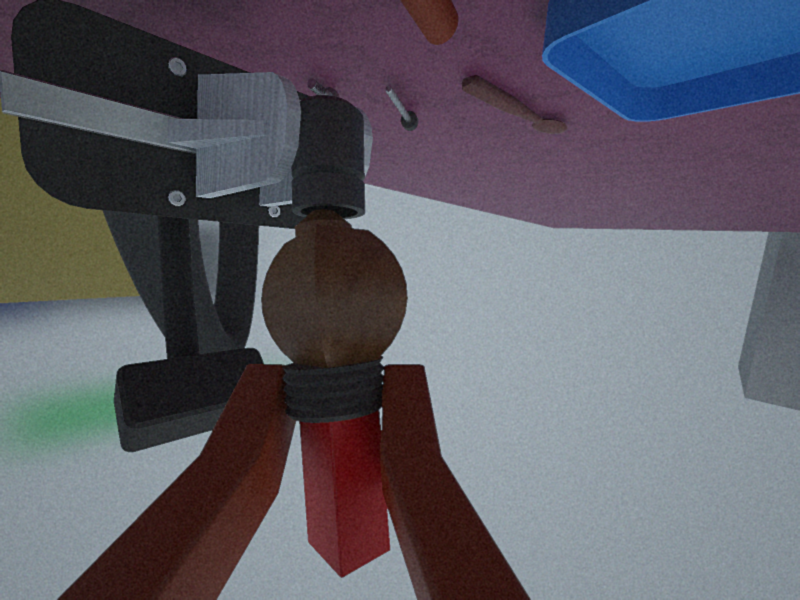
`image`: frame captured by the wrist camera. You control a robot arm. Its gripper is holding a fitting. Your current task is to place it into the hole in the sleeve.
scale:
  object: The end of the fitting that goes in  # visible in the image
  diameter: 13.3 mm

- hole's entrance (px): (329, 212)
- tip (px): (322, 213)
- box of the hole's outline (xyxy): [300, 205, 357, 218]
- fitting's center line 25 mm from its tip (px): (330, 318)
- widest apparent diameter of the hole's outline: 57 px
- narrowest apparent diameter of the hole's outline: 13 px
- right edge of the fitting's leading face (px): (334, 212)
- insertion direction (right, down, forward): [-0.02, -1.00, -0.03]

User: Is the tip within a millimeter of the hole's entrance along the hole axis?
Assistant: yes
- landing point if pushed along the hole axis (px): (322, 211)

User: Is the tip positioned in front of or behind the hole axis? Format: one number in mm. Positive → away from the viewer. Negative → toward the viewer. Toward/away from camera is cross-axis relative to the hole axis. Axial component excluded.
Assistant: -0.9

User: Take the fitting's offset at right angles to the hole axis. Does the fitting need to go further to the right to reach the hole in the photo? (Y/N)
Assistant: Y

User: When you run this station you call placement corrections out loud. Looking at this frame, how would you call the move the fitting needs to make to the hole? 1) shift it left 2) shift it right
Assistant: 2

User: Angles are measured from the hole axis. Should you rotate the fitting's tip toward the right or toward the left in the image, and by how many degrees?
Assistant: Toward the right, 3°

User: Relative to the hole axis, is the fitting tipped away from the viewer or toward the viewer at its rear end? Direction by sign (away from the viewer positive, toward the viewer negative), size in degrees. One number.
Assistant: -4

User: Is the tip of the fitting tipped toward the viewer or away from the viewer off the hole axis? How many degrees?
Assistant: 4° away
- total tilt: 5°
